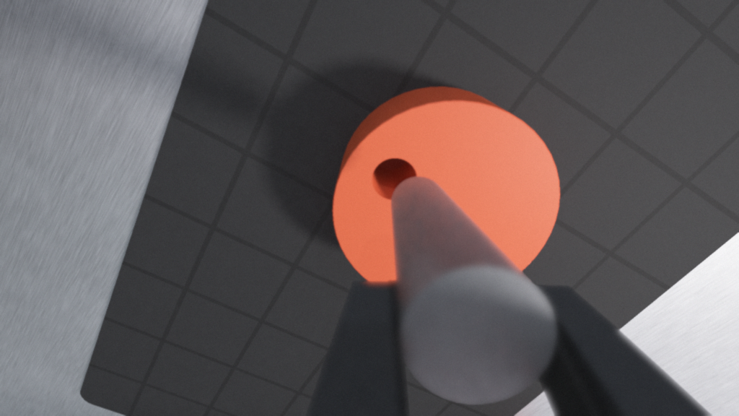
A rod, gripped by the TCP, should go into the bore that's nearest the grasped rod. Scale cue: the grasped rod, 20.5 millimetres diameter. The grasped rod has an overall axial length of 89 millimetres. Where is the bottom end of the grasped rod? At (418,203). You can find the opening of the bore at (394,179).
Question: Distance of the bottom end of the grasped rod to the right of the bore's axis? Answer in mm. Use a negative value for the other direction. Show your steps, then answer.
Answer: Tip at (418,203), bore at (394,179)
Gap along the axis ≈ 35.4 mm
Pushed straight in, it lands at (409,170)
Its miss has a component of 16.8 px to the right
Scale that way ≈ 2.13 px/mm
Offset = 16.8 / 2.13 = 7.9 mm
=> 7.9
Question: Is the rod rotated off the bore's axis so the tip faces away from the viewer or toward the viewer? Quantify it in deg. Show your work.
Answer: If it were straight, the rod would be seen about 26° from end-on
It's seen about 13° from end-on
Its tail end leans 26 - 13 = 13° toward the viewer, so its tip points away from the viewer
=> 13° away
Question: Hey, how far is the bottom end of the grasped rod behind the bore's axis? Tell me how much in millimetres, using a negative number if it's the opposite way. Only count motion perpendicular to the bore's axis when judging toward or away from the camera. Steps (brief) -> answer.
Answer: Tip at (418,203), bore at (394,179)
Gap along the axis ≈ 35.4 mm
Pushed straight in, it lands at (409,170)
Its miss has a component of 5.5 px toward the viewer
Scale that way ≈ 1.98 px/mm
Offset = 5.5 / 1.98 = 2.8 mm
=> -2.8
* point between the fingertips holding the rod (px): (456,298)
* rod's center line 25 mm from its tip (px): (425,219)
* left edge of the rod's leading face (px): (391,208)
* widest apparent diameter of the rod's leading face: 54 px
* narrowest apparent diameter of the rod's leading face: 52 px
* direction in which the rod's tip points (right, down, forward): [0.05, -0.22, 0.98]
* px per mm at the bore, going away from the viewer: 2.0
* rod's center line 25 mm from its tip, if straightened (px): (426,237)
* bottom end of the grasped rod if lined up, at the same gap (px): (398,213)
